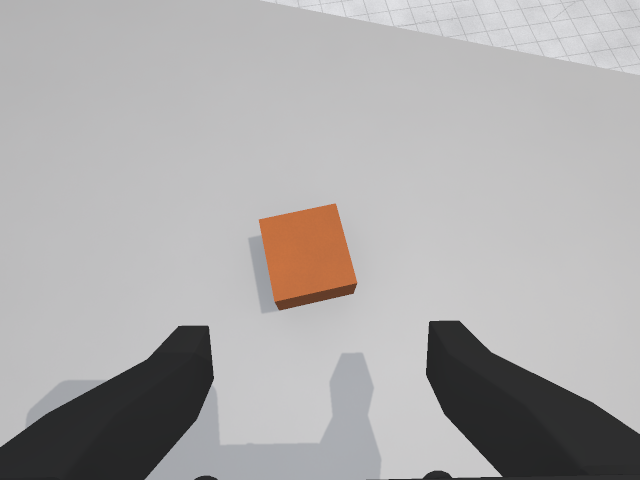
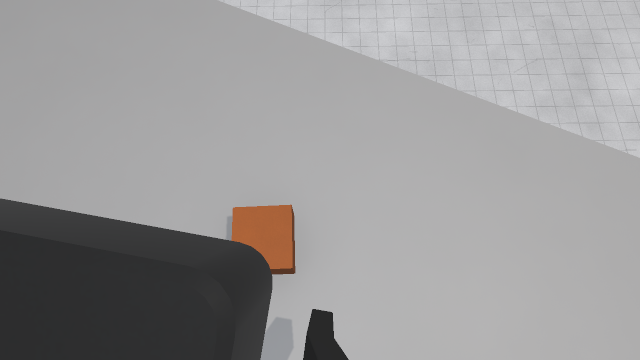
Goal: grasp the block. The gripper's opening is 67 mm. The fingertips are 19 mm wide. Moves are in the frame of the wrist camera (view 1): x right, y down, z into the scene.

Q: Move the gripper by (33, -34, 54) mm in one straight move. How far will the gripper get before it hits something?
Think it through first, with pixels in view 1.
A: Path of the gripper's tip: (319, 351) to (394, 241)
Height above the table: 58 mm to 19 mm
After 58 mm, a finger hits the block at (284, 280).
Answer: About 58 mm

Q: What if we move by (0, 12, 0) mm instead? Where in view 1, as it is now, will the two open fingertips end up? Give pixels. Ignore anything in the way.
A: (211, 393) and (427, 388)

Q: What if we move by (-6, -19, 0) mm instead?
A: (192, 293) and (408, 289)

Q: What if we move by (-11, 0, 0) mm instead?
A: (177, 353) and (393, 349)

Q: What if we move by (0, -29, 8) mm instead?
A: (218, 258) and (420, 254)
